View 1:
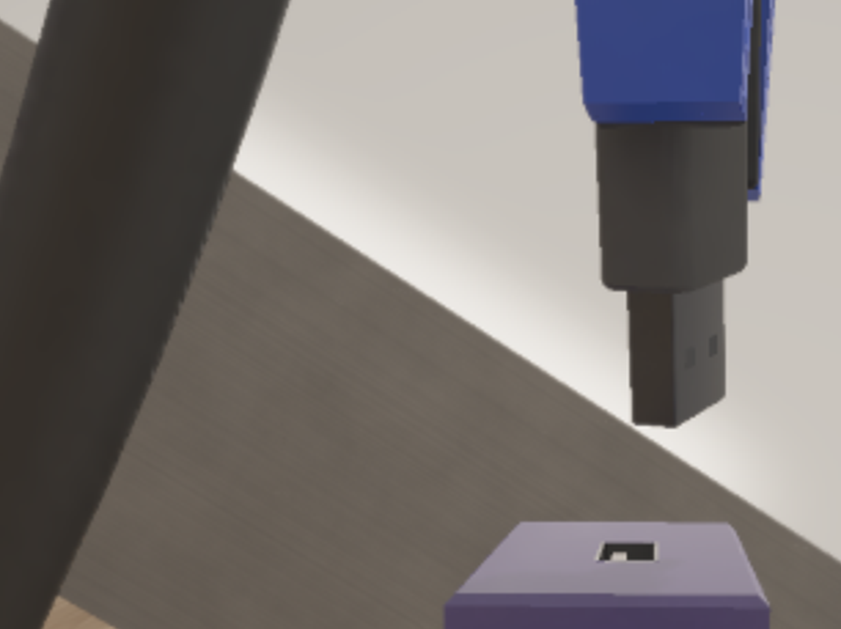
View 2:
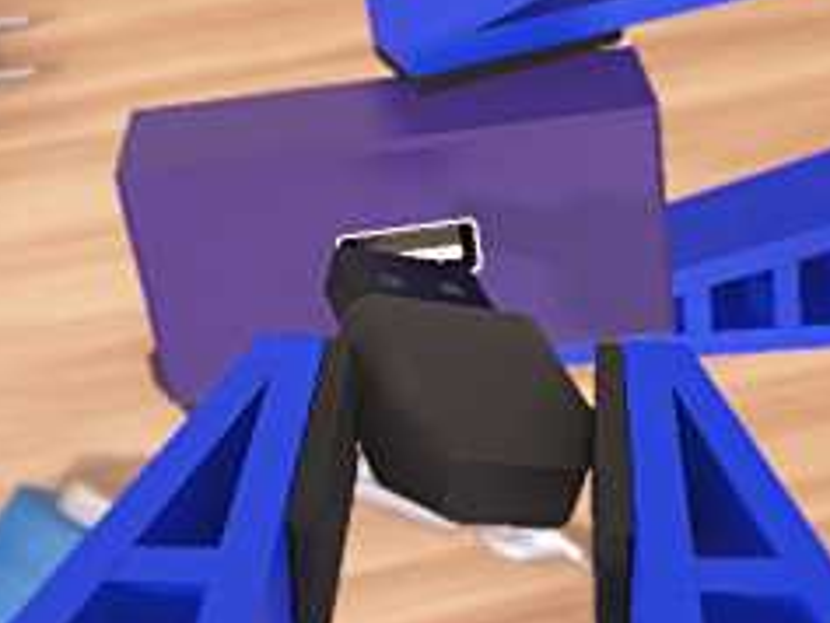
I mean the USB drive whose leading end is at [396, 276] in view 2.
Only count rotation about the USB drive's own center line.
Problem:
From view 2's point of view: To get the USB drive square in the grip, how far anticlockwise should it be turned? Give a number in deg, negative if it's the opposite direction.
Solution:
17

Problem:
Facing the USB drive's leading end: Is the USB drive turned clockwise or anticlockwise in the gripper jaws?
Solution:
anticlockwise

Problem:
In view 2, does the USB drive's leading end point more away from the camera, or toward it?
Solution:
away
